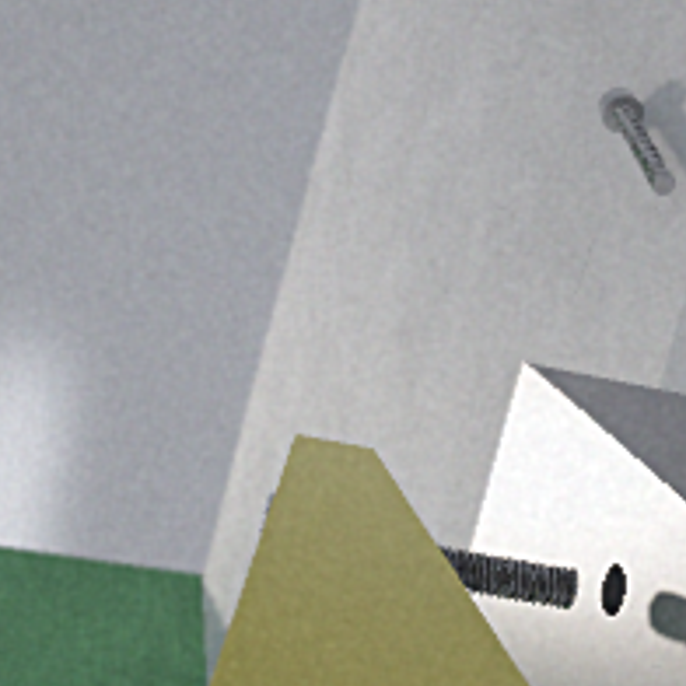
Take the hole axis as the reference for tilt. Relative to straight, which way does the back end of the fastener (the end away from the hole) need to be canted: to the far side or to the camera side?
Camera side
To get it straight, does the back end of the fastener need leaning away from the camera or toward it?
Toward the camera
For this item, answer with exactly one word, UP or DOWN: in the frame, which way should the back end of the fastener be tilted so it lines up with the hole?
DOWN
